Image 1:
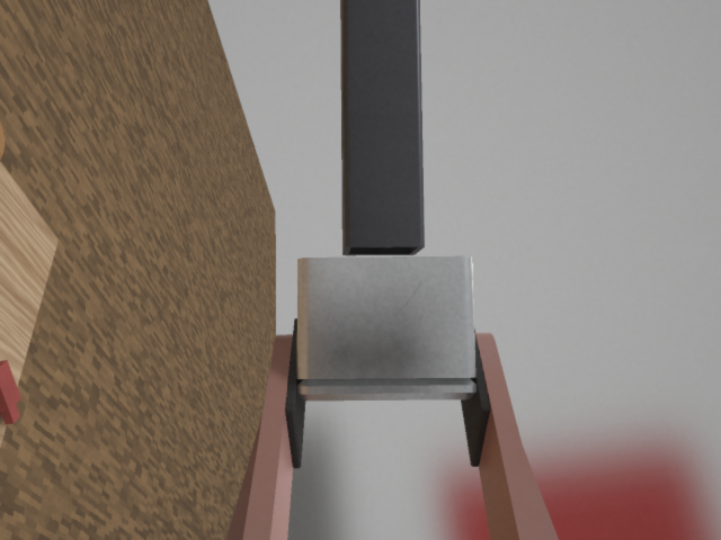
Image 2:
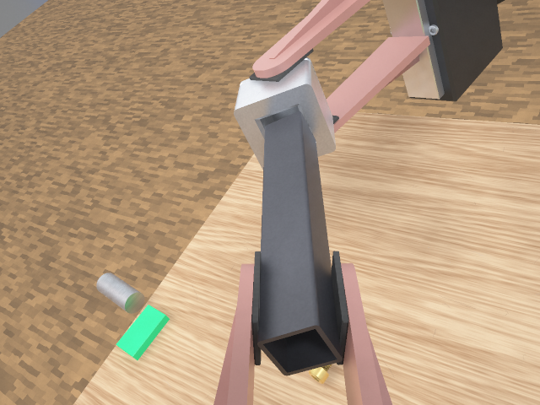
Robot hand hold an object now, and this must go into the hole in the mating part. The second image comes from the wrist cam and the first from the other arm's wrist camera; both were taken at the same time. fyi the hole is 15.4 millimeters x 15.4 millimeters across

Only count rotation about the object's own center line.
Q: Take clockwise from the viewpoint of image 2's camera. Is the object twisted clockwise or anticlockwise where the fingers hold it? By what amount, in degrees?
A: Anticlockwise, 26 degrees
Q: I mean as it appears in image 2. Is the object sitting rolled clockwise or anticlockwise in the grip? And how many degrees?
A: Anticlockwise, 26 degrees
